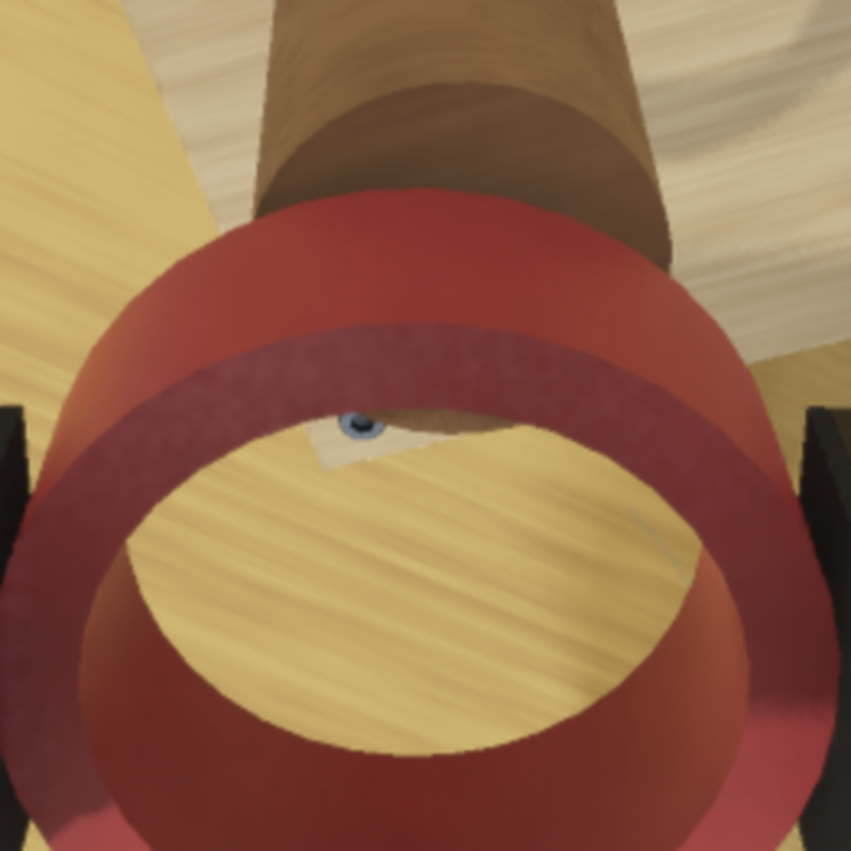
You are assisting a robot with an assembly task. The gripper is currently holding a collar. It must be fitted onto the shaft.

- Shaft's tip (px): (459, 268)
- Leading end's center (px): (414, 523)
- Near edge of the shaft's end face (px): (453, 82)
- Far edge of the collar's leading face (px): (428, 812)
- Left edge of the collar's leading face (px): (48, 535)
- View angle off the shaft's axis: 34.3°
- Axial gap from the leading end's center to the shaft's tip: 4 mm
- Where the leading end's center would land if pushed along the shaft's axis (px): (413, 472)
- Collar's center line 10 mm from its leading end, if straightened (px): (417, 668)
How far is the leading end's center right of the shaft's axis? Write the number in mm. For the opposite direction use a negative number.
-3
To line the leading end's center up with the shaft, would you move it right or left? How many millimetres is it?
3 mm right
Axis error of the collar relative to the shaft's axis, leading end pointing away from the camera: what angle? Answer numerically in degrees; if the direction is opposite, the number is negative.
8.2
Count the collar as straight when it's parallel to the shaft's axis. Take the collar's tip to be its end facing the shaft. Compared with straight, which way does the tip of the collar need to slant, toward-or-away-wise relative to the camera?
Toward the camera
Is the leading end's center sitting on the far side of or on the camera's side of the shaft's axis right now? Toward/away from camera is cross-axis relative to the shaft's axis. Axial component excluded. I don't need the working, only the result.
Far side
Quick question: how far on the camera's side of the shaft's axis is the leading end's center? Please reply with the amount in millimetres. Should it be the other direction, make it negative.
-13
